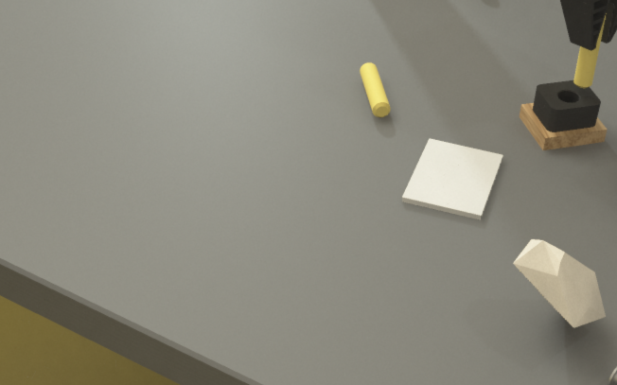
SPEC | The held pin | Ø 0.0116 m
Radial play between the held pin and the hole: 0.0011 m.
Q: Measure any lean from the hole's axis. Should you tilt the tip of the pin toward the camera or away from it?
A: away

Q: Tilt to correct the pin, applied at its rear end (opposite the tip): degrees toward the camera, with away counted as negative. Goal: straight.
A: 6°

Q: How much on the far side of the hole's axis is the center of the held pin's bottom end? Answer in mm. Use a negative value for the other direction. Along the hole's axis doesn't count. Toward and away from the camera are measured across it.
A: +8

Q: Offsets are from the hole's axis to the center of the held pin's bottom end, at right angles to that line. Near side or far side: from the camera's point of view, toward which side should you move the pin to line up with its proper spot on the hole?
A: Near side

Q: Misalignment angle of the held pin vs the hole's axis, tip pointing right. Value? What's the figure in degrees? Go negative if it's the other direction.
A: +1

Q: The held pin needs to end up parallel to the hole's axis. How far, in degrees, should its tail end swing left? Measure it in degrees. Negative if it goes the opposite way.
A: -1

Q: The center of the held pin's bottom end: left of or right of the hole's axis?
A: Right

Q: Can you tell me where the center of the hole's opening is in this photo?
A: [568, 96]

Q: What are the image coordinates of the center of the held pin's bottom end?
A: [582, 85]

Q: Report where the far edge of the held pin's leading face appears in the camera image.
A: [582, 82]

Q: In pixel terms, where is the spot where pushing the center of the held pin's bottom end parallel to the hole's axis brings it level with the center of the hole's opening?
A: [580, 91]
